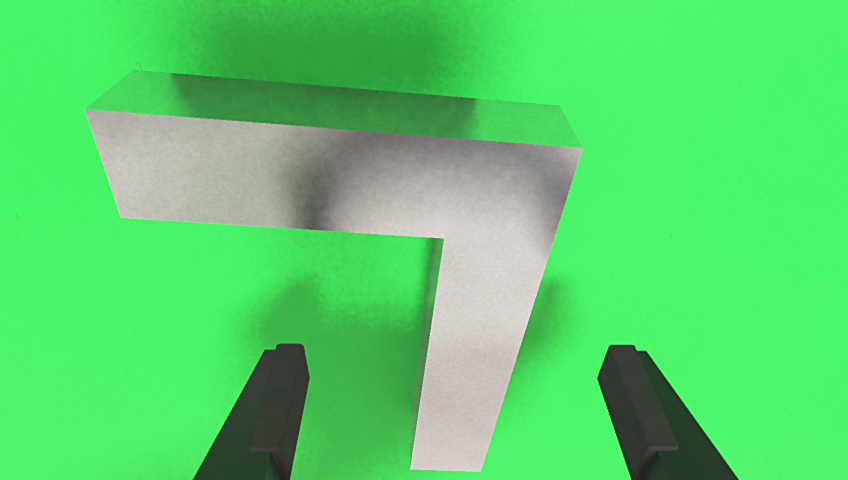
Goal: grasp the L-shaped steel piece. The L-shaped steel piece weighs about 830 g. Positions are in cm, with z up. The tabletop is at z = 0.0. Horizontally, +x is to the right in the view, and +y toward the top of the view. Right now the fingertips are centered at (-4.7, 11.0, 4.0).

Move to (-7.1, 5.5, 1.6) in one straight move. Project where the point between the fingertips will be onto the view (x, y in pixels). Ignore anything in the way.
(369, 409)

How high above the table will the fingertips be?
1.6 cm

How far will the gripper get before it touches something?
About 5.1 cm

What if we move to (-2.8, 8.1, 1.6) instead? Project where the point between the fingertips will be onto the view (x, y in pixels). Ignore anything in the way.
(508, 359)

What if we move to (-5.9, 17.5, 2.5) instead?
(390, 42)

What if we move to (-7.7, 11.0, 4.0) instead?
(320, 362)

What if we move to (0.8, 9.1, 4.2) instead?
(676, 413)
